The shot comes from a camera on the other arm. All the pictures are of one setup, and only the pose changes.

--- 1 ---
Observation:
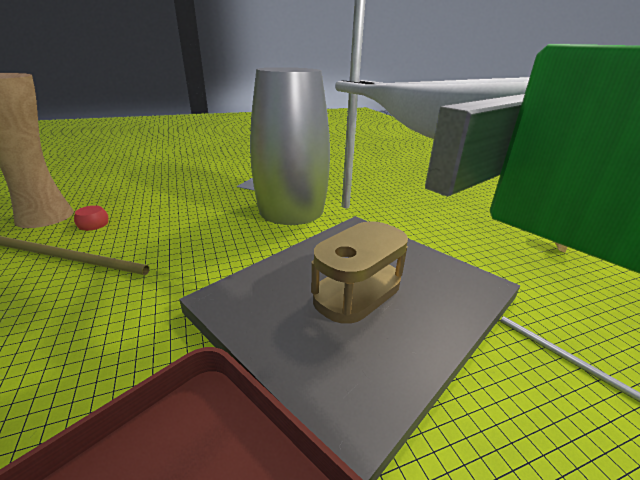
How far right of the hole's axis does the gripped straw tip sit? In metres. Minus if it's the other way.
-0.002

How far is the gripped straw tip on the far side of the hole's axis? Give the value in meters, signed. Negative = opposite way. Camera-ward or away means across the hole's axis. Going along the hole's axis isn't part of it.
-0.001

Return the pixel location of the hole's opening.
[345, 251]

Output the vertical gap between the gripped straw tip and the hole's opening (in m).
0.029

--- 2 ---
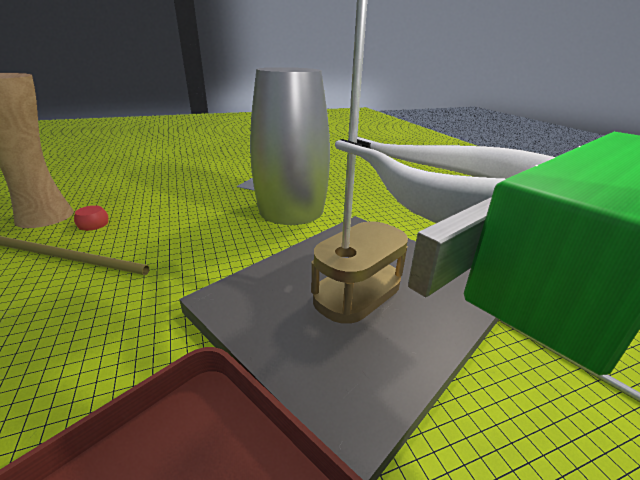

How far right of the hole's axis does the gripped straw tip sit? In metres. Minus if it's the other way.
-0.001

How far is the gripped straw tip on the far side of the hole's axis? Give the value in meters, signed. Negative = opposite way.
0.002

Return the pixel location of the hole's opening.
[345, 251]

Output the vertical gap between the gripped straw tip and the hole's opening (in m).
0.002

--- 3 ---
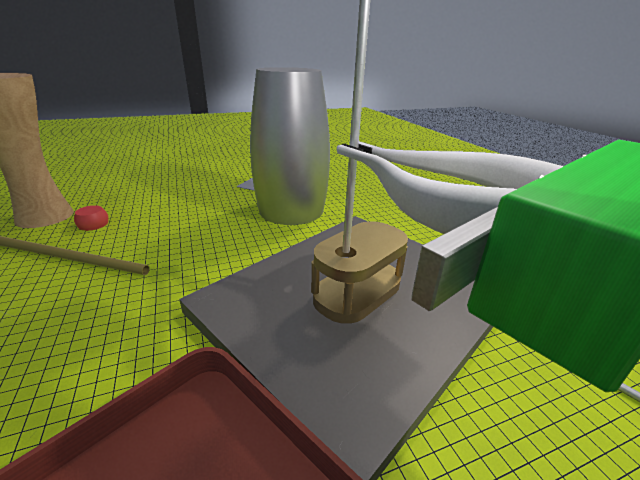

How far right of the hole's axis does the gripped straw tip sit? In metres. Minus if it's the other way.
0.000

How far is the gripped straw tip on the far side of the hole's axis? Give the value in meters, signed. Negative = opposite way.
0.000

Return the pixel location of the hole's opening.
[345, 251]

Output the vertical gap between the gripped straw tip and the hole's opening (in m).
0.001

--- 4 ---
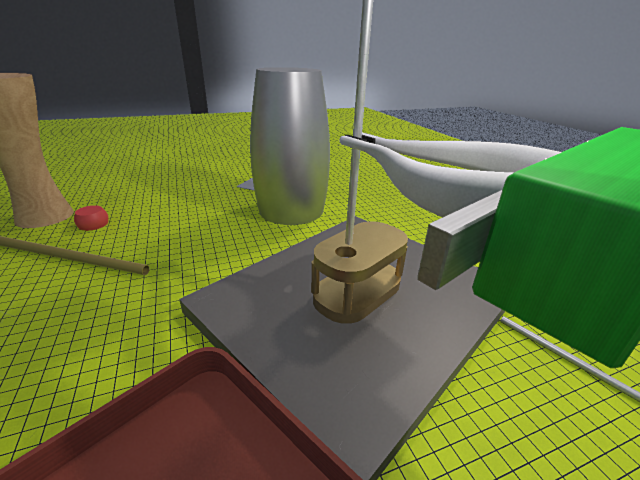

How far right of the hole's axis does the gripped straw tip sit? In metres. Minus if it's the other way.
0.001

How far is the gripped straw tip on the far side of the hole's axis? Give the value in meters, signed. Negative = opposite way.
0.003

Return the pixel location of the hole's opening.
[345, 251]

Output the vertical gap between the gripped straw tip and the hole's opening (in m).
0.004

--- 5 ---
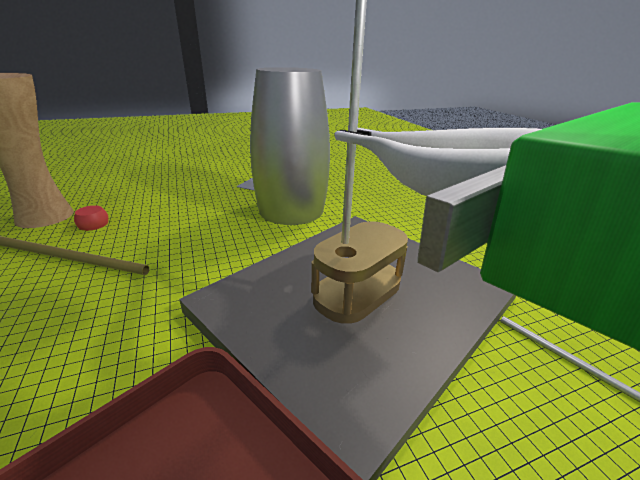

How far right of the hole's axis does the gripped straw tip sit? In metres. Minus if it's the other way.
-0.001

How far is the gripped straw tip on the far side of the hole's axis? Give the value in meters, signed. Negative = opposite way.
-0.002

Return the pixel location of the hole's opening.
[345, 251]

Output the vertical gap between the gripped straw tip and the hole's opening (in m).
0.008

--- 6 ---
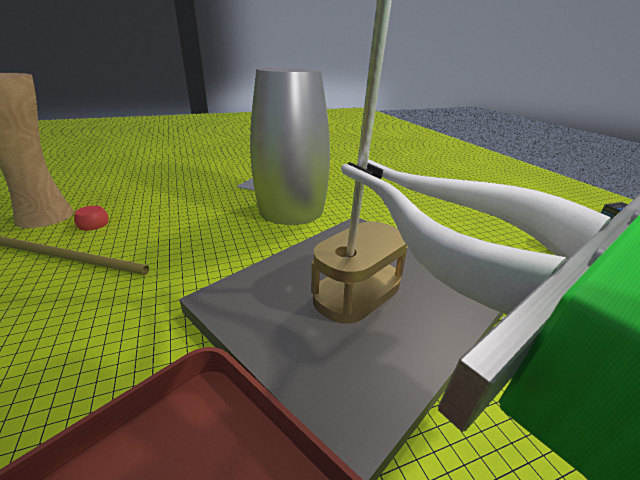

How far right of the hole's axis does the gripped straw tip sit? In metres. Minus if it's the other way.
0.003

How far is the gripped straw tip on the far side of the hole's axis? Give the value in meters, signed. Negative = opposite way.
-0.002

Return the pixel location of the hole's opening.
[345, 251]

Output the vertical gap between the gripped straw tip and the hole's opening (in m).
0.001

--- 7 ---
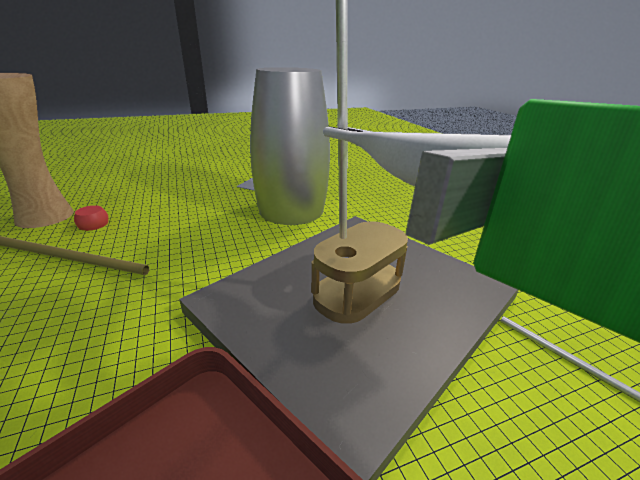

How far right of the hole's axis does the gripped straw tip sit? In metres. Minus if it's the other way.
-0.002

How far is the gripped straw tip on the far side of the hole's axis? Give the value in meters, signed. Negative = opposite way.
-0.001

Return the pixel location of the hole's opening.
[345, 251]

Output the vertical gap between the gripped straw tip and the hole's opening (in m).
0.010

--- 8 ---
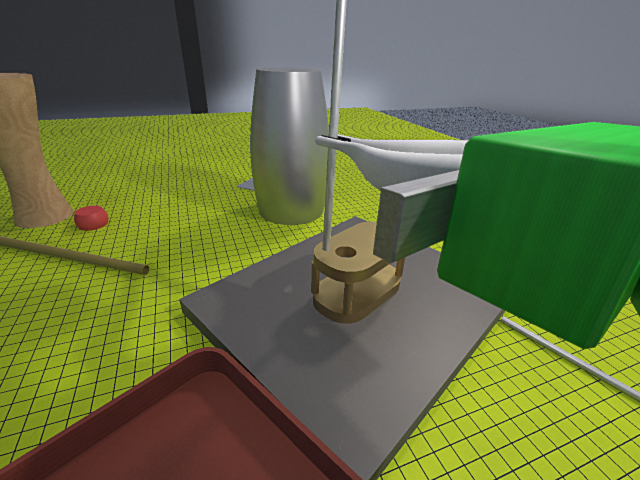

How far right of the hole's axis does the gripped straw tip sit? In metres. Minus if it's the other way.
-0.011

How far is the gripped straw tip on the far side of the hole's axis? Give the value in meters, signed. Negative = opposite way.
-0.006

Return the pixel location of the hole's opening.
[345, 251]

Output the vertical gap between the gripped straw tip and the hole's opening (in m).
0.005
